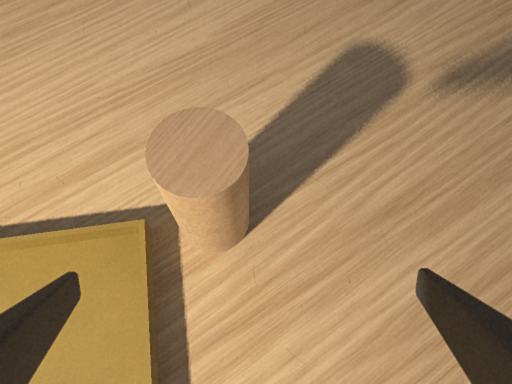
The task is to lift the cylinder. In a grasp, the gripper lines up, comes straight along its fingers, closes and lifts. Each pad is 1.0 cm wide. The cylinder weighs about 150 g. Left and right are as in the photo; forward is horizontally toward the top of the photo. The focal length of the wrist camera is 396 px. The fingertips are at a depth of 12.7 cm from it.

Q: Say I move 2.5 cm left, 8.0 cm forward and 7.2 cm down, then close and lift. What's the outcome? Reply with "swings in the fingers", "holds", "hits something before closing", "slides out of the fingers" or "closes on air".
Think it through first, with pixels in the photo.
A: Open fingertips: [108, 160] and [300, 159]
Their height above the table: 9.3 cm
Way in: clear.
The fingers overlap it by 2.9 cm from their tips.
Width at the pads: 5.2 cm
Once gripped, the pads press on it head-on.
Weight: about 150 g
Center of mass: [207, 191]
The pads can hold that.
Answer: holds

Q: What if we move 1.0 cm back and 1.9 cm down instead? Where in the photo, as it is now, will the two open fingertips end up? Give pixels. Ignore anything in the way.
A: [96, 322] and [400, 318]

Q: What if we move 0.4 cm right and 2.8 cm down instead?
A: [119, 296] and [398, 293]
